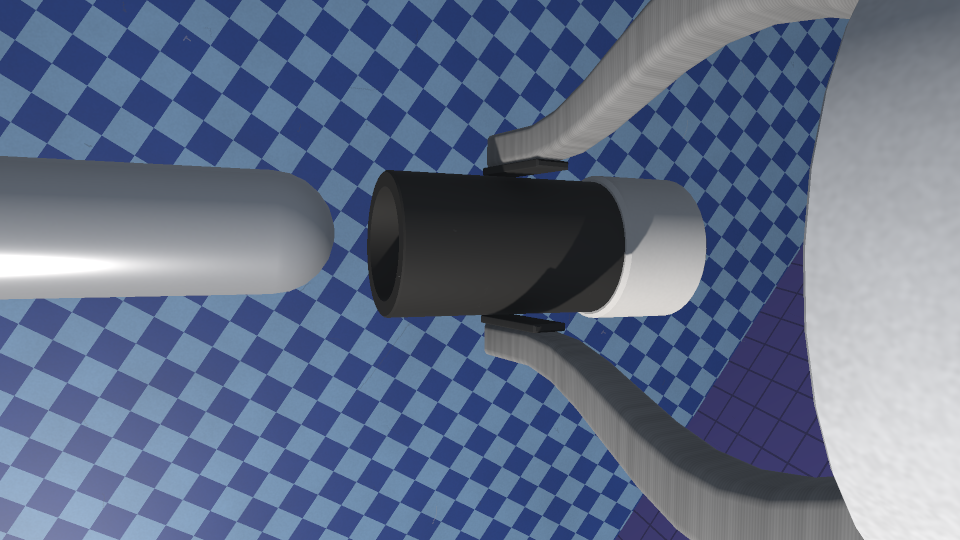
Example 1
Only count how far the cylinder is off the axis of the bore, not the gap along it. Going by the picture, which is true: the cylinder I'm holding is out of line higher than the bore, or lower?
higher
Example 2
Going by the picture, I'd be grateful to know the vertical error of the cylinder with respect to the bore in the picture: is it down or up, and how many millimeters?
Up, 2.1 mm
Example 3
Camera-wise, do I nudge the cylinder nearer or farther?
farther
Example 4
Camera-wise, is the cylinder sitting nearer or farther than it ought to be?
nearer
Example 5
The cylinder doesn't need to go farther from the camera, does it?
Yes, it does.
